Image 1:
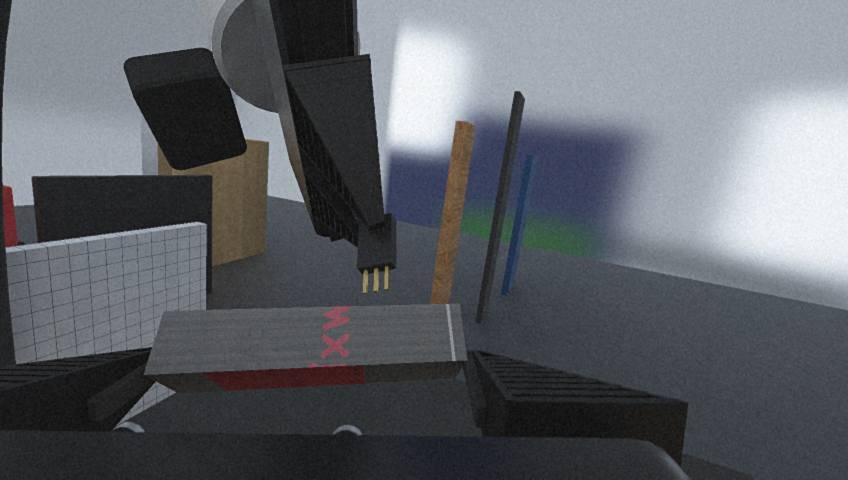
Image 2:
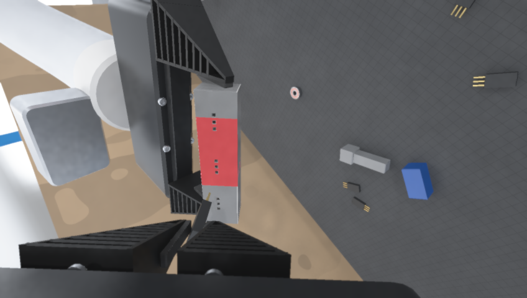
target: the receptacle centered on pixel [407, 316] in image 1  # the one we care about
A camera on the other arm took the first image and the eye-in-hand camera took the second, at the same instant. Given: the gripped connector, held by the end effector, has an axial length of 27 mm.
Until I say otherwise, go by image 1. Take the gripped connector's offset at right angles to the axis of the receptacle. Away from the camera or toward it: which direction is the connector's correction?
Away from the camera.
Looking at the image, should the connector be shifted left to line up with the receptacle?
No
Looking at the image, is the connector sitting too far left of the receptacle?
Yes
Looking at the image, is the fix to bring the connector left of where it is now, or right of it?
The fix is to bring it right.
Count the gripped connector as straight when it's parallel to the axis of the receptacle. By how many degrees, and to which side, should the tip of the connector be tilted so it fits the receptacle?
2° to the right
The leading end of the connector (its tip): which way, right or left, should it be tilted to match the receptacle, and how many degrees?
Right, 2°
